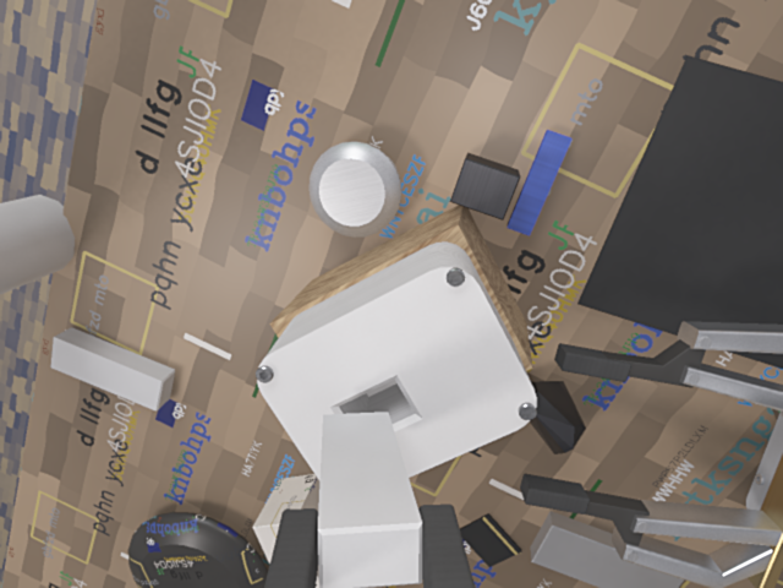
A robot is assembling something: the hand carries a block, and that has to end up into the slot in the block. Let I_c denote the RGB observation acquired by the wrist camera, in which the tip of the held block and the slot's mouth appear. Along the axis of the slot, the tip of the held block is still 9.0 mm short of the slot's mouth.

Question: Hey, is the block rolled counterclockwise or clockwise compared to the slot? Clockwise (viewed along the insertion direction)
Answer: Clockwise
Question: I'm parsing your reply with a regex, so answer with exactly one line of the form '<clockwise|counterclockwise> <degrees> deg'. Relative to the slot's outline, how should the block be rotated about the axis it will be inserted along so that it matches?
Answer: counterclockwise 29 deg
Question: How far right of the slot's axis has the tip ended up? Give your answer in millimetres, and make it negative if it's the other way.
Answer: -6
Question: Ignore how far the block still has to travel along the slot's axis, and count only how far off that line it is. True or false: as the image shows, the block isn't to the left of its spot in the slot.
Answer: False
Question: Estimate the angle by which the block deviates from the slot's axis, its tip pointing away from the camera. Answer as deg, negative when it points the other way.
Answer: 11
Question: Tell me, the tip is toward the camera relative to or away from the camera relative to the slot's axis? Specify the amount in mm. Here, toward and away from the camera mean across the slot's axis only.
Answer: Away, 4 mm
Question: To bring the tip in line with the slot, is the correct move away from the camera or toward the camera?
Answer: Toward
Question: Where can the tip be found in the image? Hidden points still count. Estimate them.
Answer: (356, 432)
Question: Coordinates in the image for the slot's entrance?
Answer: (376, 412)
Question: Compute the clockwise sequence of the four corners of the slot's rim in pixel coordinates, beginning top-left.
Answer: (337, 409), (394, 382), (415, 416), (358, 442)
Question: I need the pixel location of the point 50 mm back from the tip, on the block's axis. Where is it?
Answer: (365, 508)
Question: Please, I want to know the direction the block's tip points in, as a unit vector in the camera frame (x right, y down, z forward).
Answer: [-0.11, -0.12, 0.99]
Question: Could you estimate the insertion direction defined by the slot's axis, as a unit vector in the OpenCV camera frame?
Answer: [0.06, -0.29, 0.96]
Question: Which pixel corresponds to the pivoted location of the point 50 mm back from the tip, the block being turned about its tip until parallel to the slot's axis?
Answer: (331, 538)
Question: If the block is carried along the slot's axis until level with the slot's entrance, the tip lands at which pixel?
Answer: (359, 418)
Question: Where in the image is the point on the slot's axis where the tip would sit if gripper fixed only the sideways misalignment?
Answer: (373, 426)
